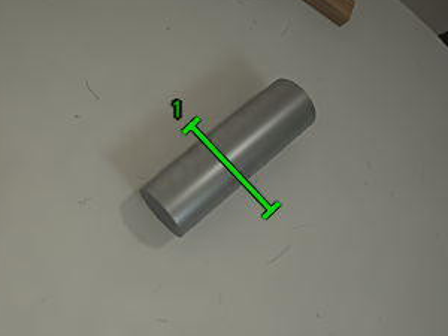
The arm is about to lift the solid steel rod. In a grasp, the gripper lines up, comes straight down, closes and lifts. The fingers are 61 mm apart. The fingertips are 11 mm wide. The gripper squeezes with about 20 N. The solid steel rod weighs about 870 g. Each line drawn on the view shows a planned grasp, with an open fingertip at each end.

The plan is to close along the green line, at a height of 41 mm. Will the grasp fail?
Yes
